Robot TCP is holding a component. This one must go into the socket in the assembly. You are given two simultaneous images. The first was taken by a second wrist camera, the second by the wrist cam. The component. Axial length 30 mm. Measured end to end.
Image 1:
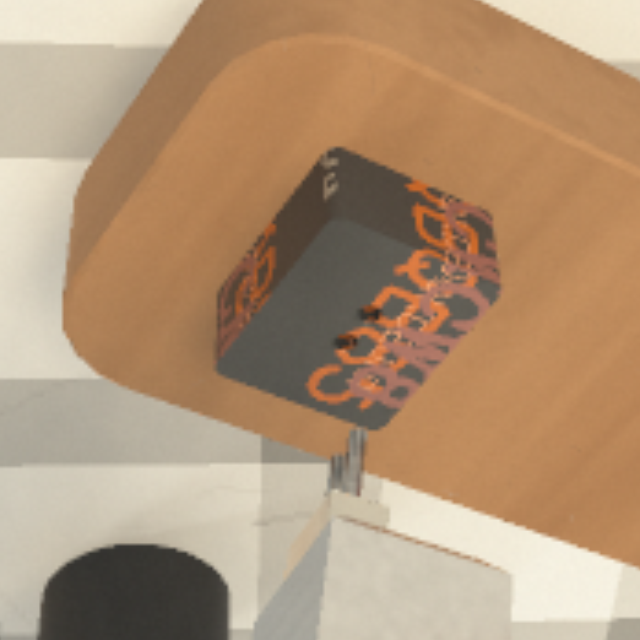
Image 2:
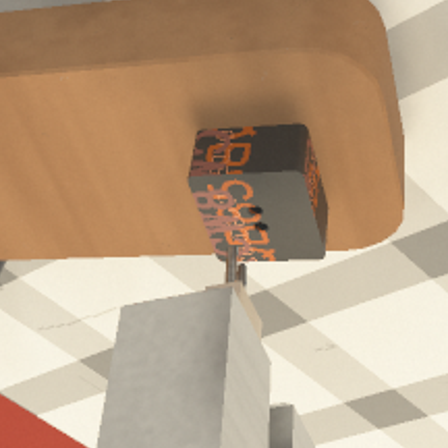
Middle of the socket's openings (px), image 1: (357, 329)
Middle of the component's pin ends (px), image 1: (348, 447)
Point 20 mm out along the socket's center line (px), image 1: (367, 532)
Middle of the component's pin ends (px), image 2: (237, 258)
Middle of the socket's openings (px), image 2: (258, 219)
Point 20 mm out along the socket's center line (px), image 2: (241, 349)
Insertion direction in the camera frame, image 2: [0.16, -0.70, 0.69]
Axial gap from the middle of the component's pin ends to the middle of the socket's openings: 8.9 mm
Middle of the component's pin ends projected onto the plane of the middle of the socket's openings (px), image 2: (245, 203)
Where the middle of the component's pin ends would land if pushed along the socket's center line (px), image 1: (345, 361)
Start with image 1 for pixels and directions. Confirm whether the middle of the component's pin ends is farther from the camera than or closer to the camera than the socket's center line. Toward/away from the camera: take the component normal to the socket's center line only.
Farther
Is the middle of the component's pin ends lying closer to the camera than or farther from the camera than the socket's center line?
Farther
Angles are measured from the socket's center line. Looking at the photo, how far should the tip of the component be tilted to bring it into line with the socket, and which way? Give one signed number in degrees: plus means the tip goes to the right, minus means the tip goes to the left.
-7°
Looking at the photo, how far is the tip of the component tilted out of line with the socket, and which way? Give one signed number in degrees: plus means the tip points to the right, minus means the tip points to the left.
7°
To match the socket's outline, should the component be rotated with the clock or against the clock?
with
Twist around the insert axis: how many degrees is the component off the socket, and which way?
7°, counterclockwise
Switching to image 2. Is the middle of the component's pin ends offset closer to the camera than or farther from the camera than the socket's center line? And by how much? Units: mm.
Closer, 3.1 mm
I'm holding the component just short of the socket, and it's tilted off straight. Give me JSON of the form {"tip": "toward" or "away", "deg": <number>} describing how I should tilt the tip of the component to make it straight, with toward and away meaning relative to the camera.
{"tip": "toward", "deg": 7}
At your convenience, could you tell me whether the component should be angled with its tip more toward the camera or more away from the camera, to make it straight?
Toward
